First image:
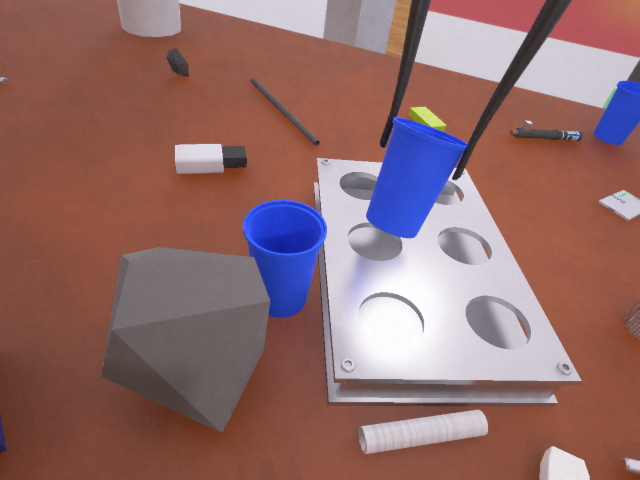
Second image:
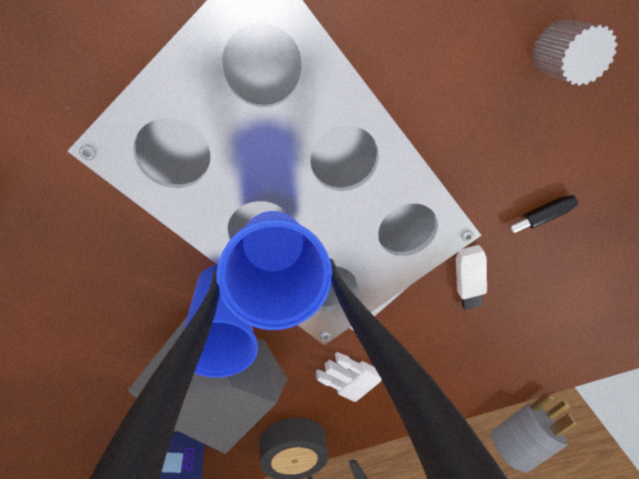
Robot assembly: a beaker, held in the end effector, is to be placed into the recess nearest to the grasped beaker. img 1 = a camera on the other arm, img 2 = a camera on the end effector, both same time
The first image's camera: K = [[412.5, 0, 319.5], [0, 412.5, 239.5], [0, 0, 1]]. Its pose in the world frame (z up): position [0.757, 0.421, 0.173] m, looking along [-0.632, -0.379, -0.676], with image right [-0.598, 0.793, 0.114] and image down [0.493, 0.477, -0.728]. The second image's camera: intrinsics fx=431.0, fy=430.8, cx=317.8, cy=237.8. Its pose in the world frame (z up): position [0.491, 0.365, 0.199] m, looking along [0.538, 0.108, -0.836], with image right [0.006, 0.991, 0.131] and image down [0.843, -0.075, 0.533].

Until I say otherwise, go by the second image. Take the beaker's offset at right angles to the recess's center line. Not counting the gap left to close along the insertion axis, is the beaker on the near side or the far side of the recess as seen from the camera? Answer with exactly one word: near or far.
near

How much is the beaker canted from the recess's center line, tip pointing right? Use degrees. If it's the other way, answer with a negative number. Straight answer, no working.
1

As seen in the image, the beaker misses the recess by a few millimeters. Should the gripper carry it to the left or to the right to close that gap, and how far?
To the left, 5.5 mm

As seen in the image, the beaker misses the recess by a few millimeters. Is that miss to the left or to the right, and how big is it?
To the right, 5.5 mm

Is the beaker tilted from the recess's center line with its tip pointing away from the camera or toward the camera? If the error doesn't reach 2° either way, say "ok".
away

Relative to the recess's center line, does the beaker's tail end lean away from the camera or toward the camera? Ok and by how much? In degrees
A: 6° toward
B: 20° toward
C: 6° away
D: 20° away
B
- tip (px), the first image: (391, 224)
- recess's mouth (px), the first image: (375, 240)
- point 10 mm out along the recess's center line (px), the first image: (378, 227)
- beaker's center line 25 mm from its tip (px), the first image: (410, 180)
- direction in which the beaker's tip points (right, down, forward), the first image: [-0.31, 0.86, 0.42]
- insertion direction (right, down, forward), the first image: [-0.11, 0.73, 0.68]
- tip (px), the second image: (273, 242)
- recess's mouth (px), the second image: (260, 230)
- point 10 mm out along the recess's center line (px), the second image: (260, 241)
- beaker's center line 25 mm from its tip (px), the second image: (274, 256)
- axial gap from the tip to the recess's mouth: 14.1 mm
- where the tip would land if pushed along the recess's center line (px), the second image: (271, 226)
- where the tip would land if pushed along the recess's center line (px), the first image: (385, 243)

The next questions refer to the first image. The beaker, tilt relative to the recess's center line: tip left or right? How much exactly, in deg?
6° left

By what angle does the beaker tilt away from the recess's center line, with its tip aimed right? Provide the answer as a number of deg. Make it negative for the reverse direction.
-6
